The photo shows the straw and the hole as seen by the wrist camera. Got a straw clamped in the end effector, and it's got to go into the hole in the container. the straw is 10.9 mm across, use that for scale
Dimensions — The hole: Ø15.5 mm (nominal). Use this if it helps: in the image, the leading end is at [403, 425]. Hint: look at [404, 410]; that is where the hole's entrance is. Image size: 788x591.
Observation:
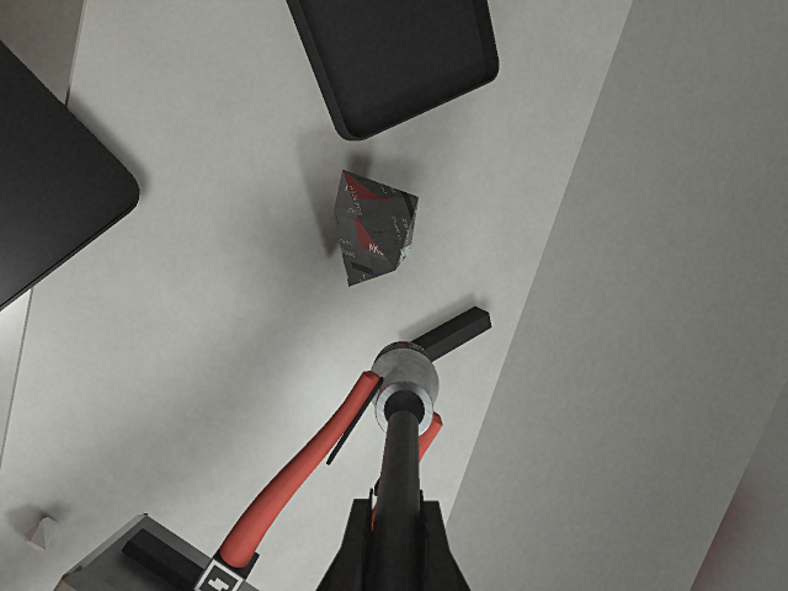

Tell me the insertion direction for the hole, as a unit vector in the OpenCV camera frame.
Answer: [0.01, 0.02, 1.00]
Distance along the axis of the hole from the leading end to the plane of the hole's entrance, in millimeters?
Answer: Unclear from nearly end-on: about 2 to 20 mm. A side view would help.
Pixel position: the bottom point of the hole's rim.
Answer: [404, 431]
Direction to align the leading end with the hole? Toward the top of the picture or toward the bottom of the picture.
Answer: up
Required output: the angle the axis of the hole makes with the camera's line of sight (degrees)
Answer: 14 deg
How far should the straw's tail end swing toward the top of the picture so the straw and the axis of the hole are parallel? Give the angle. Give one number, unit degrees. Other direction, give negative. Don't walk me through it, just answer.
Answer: 9
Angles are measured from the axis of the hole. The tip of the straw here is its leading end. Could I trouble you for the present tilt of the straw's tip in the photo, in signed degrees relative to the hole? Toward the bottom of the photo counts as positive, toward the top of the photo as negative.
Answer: -9°
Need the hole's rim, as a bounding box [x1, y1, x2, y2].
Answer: [383, 389, 424, 431]
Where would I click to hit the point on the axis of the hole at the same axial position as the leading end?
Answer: [404, 418]
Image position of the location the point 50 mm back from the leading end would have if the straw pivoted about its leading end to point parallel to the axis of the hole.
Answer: [404, 482]
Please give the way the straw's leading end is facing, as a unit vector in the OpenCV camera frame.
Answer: [0.05, -0.13, 0.99]
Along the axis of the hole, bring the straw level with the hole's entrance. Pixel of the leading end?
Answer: [402, 417]
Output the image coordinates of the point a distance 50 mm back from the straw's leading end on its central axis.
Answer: [397, 513]
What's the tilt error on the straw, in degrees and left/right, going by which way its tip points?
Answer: 2° right
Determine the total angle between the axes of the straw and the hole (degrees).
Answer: 9 deg
